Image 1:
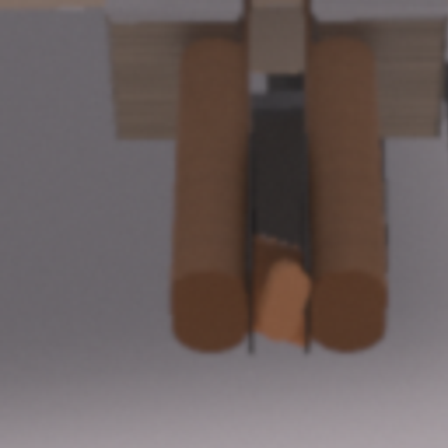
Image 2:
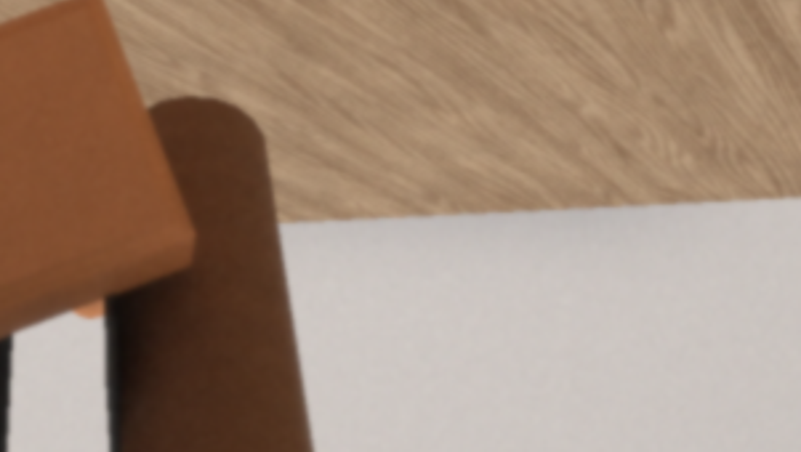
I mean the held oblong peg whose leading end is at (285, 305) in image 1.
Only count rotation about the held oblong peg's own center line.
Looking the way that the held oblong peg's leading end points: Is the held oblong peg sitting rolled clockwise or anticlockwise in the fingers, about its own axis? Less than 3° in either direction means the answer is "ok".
Anticlockwise
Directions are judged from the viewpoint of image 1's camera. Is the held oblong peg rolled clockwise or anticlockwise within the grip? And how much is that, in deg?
Clockwise, 18°
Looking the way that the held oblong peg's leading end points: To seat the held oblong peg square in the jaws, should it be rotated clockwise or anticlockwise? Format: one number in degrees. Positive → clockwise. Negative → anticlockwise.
18
